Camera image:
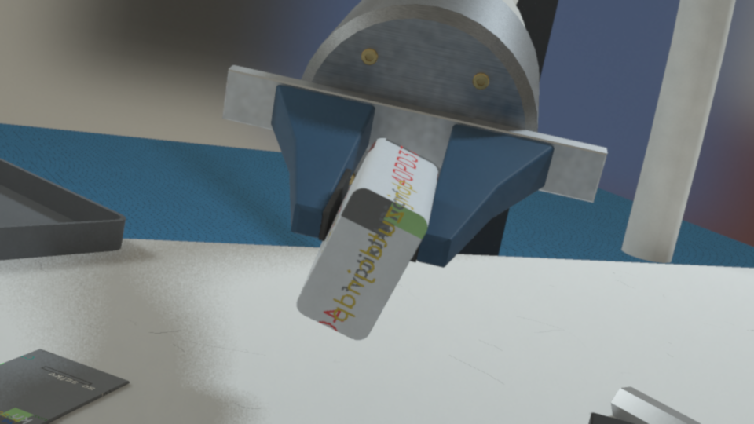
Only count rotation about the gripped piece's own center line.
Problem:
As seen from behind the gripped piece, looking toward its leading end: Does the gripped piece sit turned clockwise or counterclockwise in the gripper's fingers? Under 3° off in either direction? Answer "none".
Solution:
Counterclockwise
